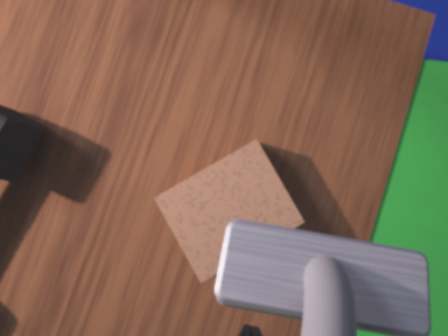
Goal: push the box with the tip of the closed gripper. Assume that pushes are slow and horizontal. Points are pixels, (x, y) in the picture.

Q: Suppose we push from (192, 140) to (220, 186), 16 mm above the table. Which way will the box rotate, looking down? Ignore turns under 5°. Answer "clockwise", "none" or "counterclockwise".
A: none
